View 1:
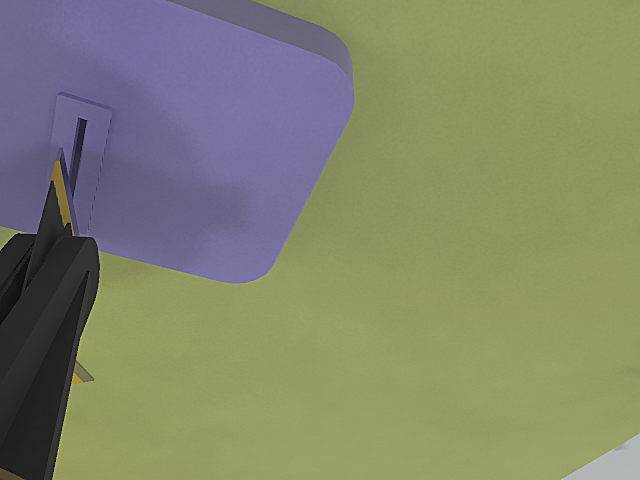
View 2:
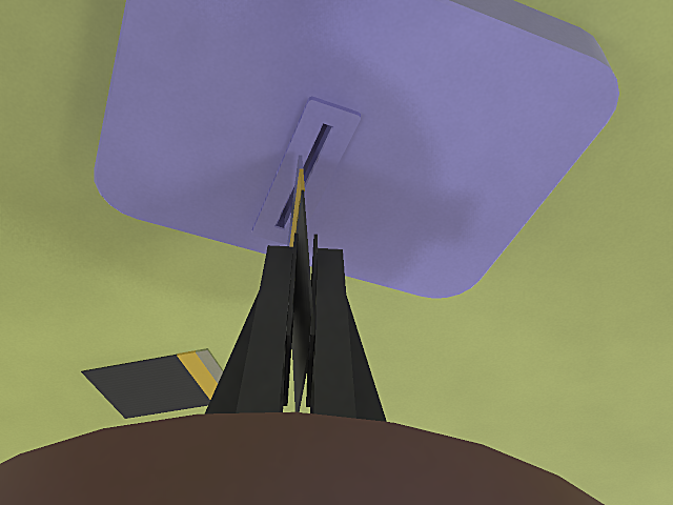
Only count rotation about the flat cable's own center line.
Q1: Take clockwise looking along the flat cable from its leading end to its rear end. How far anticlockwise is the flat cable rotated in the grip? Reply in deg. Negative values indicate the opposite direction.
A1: +3.8
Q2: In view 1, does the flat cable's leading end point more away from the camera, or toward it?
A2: away
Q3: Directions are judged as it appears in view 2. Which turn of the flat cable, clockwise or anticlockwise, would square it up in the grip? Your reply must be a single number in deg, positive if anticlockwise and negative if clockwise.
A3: +3.8
